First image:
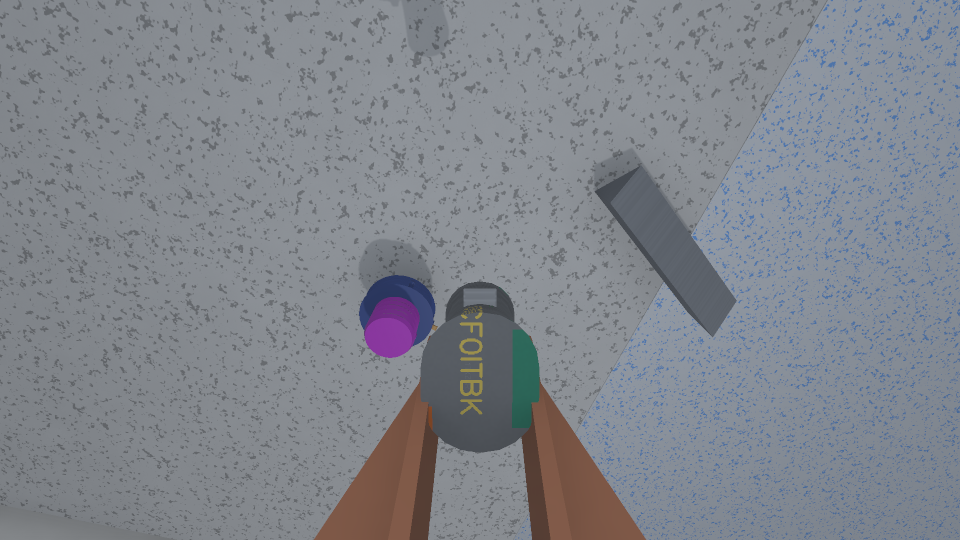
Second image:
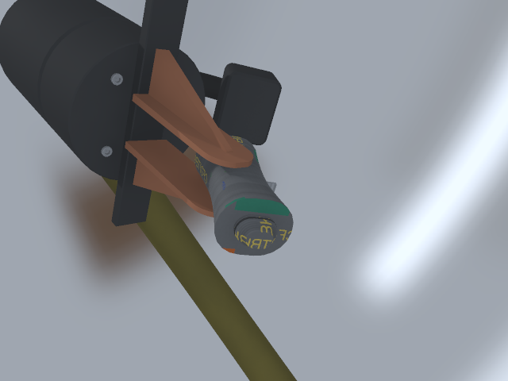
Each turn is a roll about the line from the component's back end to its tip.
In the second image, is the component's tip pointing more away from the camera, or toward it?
Toward
